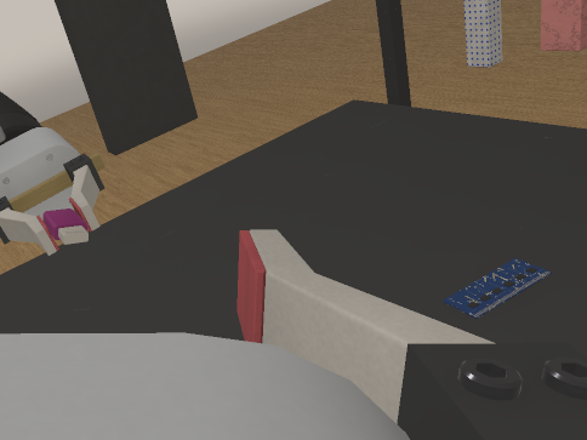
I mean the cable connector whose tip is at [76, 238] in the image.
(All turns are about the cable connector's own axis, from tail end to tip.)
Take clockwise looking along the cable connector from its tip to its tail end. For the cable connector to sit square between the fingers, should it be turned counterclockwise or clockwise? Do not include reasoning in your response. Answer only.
counterclockwise
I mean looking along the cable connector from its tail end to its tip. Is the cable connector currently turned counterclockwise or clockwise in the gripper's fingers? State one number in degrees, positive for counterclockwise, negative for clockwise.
25
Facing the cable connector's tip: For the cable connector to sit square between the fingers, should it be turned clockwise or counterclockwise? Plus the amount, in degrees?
25° counterclockwise
